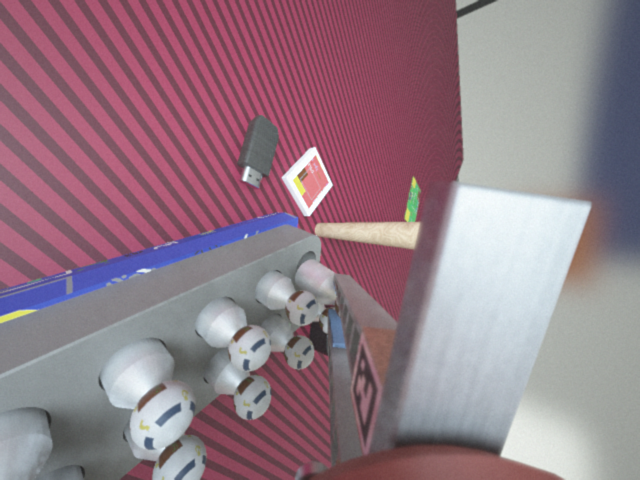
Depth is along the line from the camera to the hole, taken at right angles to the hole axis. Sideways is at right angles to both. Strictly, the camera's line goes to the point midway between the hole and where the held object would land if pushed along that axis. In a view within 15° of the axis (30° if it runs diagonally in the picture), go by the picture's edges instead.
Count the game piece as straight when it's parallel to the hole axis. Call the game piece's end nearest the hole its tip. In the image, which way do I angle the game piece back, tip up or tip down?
Tip down
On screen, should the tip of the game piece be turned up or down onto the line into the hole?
down
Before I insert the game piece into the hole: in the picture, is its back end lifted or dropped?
Dropped
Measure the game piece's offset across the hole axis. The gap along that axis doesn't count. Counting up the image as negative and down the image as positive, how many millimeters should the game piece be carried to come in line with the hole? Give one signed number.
-4.0 mm
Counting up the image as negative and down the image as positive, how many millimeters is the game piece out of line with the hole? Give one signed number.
+4.0 mm
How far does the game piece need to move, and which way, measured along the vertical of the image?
4.0 mm toward the top
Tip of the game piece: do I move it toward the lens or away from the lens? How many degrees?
Toward the lens, 7°
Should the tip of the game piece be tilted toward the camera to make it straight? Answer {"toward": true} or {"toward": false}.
{"toward": true}
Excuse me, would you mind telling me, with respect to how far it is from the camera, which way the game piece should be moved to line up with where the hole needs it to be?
Farther from the camera
